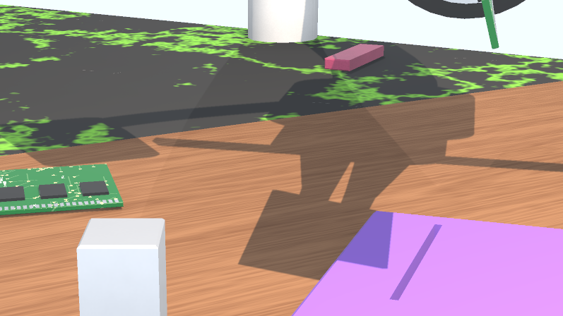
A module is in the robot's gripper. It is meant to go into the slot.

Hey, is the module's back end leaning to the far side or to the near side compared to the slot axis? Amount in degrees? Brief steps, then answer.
If it were straight, the module would be seen about 82° from end-on
It's seen about 79° from end-on
Its back end leans 82 - 79 = 3° to the near side, so its bottom points to the far side
Final answer: Near side, 3 degrees
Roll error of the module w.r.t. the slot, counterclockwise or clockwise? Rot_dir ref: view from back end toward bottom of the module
Counterclockwise
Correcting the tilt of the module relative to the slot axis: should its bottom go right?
No
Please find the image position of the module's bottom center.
(492, 22)
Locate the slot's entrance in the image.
(418, 258)
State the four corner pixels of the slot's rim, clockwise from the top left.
(434, 224), (442, 225), (398, 299), (389, 298)
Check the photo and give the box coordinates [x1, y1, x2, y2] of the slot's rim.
[389, 224, 442, 299]
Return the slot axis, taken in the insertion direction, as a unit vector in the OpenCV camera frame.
[0.01, 0.96, 0.28]
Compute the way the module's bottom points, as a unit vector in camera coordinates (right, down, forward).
[0.28, 0.92, 0.28]
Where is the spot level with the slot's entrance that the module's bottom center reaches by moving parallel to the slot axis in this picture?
(478, 258)
